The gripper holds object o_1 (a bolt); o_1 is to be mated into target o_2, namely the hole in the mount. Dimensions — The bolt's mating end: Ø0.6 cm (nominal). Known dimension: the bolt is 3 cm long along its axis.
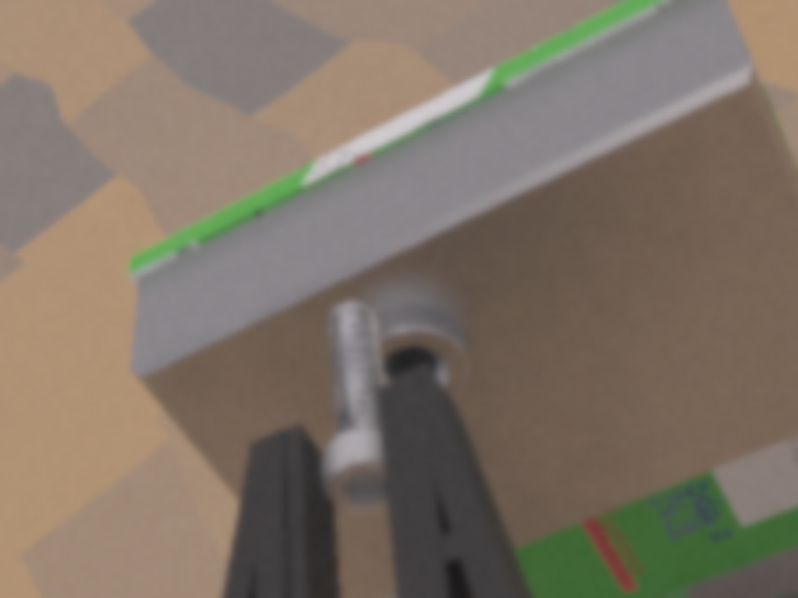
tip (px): x=352, y=320
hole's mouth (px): x=412, y=374
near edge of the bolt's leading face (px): x=350, y=301
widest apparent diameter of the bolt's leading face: 48 px
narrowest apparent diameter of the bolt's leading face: 38 px
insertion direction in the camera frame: [0.00, -0.67, 0.74]
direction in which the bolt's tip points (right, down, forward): [0.00, -0.67, 0.74]
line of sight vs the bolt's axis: 36.2°
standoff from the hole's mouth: 2.1 mm
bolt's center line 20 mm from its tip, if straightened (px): x=361, y=426
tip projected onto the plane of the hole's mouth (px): x=351, y=310

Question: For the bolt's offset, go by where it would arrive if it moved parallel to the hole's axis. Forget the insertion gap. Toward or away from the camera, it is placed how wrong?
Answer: Too much toward the camera

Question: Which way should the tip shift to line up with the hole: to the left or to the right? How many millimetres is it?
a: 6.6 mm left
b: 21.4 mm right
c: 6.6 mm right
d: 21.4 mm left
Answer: c
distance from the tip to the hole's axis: 12.7 mm
